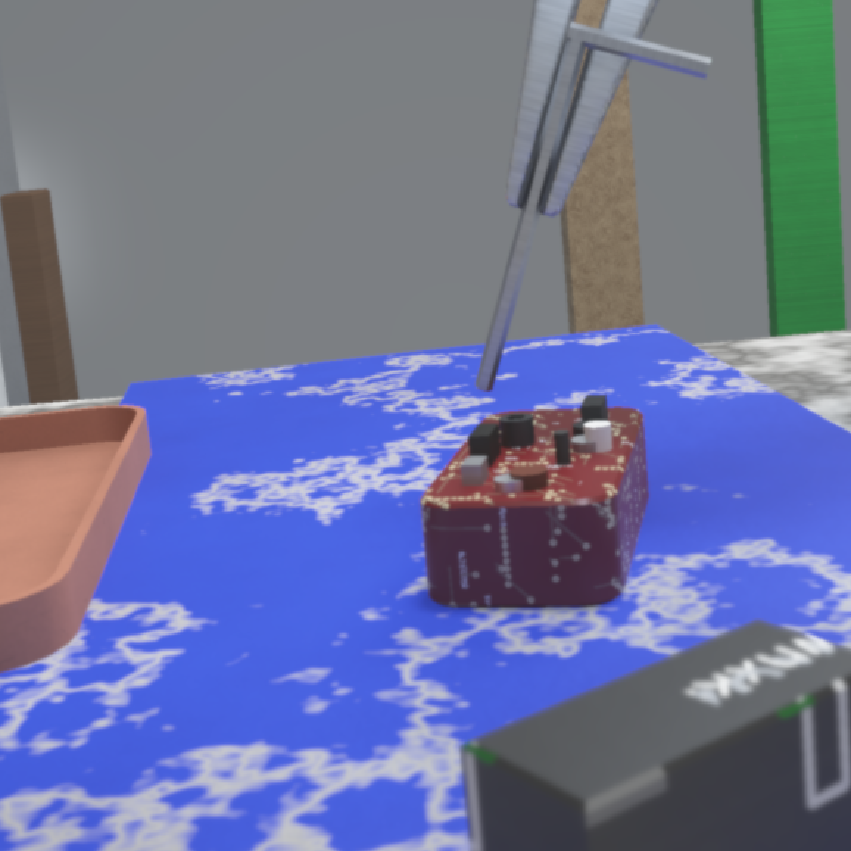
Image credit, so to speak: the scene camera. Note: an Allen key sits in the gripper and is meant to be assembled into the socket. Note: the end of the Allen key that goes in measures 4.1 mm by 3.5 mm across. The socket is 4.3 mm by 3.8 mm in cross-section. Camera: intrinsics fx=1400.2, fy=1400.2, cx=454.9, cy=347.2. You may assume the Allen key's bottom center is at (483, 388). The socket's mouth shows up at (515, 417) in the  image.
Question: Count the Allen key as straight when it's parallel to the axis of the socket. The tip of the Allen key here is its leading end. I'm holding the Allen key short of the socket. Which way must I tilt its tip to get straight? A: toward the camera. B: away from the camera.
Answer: A
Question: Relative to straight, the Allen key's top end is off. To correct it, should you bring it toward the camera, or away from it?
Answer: away
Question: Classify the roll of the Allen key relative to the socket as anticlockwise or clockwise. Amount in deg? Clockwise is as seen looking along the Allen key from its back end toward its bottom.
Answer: Unclear from this view: somewhere between 21 degrees clockwise and 15 degrees anticlockwise. I'd look again from closer, or from another side.
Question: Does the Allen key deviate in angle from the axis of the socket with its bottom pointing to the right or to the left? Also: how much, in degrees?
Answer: 19 degrees left
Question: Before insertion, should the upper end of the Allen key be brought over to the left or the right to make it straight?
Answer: left
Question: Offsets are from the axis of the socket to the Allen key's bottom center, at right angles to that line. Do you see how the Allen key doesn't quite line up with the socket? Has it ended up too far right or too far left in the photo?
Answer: It's ended up too far left.
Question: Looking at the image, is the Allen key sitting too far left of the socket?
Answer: Yes
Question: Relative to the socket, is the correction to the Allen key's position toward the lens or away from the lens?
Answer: Toward the lens
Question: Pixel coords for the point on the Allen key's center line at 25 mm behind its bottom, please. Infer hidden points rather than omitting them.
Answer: (513, 277)
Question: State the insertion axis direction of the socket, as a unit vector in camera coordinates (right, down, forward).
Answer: [0.09, 0.98, 0.18]
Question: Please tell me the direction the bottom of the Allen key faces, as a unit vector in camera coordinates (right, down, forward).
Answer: [-0.25, 0.94, 0.24]
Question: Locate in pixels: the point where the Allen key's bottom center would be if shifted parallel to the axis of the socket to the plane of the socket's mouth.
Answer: (485, 414)
